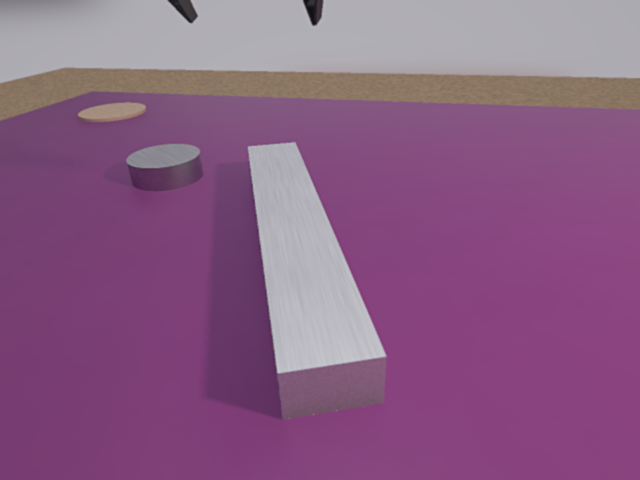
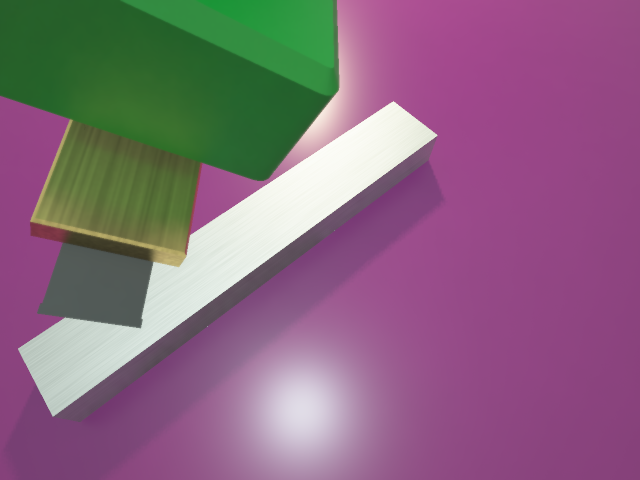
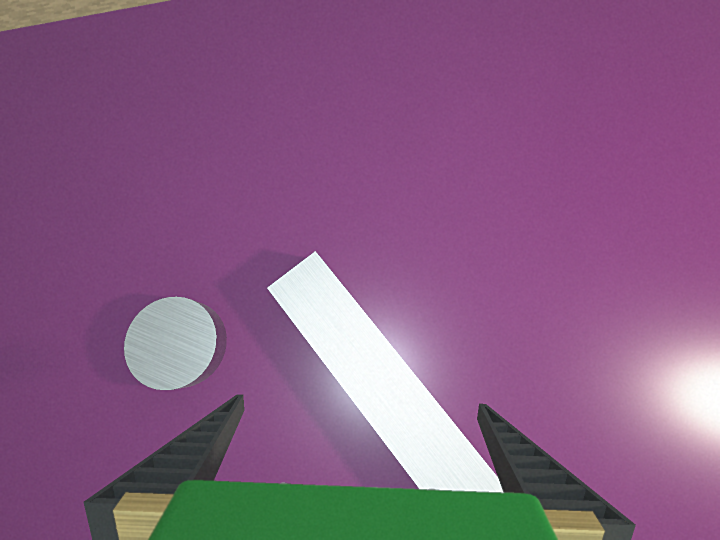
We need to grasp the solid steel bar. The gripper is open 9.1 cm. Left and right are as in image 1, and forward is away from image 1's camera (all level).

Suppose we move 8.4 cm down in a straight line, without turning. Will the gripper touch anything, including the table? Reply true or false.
false
